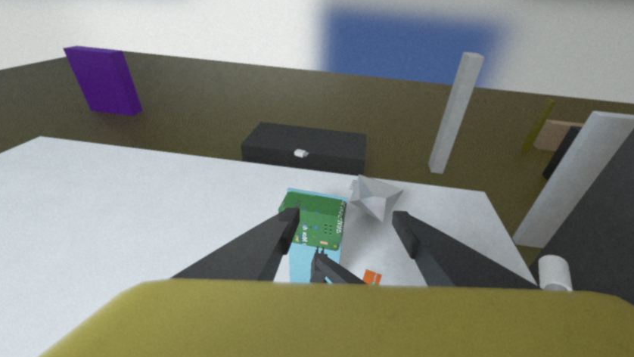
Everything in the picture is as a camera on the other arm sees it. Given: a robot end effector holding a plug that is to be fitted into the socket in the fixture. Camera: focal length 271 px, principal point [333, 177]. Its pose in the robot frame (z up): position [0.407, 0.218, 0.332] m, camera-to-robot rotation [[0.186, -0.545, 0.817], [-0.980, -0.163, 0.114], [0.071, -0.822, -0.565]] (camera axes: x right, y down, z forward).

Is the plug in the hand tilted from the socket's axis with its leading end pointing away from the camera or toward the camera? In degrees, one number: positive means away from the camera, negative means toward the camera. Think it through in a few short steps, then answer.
Leading end at [319, 250]
20 mm back along its center line: [318, 270]
If it were straight, that would be at [313, 268]
The difference has a component of 0.4 px away from the camera
At about 0.73 px/mm, that's 0.4 / 0.73 = 0.5 mm
Its rear end leans asin(0.5 / 20) = 1° that way, so its leading end points toward the camera
Answer: -1
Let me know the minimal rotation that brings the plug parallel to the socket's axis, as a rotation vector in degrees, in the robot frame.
[0, 3, -13]
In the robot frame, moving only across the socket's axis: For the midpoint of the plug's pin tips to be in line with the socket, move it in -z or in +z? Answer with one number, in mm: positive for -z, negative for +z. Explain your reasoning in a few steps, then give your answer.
Move right ≈ 2.7 mm, along [0.00, -0.99, -0.15]
Move away from the camera ≈ -1.7 mm, along [0.00, 0.15, -0.99]
z: 2.7 × -0.15 + -1.7 × -0.99 = 1.3 mm
Answer: -1.3
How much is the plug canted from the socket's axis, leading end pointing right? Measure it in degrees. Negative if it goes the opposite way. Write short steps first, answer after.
Leading end at [319, 250]
20 mm back along its center line: [318, 270]
If it were straight, that would be at [313, 268]
The difference has a component of 5.4 px right
At about 1.18 px/mm, that's 5.4 / 1.18 = 4.6 mm
Its rear end leans asin(4.6 / 20) = 13° that way, so its leading end points left
Answer: -13
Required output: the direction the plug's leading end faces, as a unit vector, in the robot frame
[0.97, 0.22, 0.06]
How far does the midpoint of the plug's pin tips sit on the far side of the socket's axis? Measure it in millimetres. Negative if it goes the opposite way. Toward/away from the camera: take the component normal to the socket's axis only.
1.7
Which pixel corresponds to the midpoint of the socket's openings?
[328, 229]
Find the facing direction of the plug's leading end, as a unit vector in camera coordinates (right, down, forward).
[-0.03, -0.62, 0.79]
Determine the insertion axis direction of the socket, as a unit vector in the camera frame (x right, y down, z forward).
[0.19, -0.55, 0.82]
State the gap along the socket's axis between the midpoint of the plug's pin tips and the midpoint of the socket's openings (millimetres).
26.1
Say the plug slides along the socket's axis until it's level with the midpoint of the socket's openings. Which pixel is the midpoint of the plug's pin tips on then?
[325, 230]
